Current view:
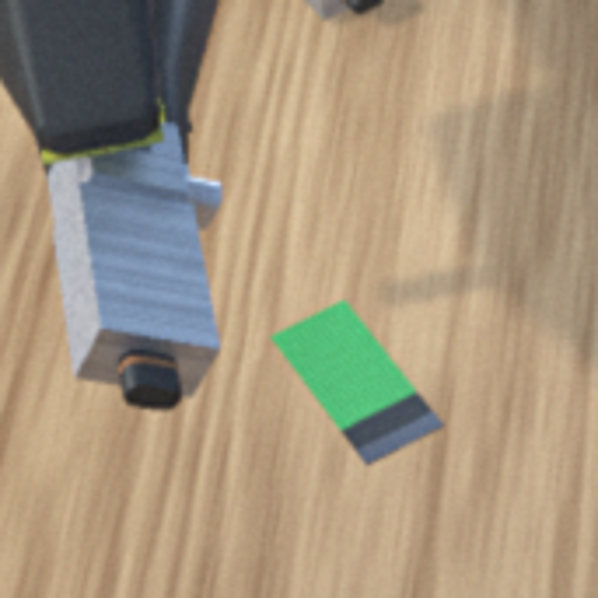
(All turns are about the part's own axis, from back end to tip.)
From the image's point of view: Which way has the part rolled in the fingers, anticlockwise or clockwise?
Clockwise

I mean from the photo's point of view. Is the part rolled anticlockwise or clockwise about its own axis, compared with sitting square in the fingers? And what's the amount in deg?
31° clockwise

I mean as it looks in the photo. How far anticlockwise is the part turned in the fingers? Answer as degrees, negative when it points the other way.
-31
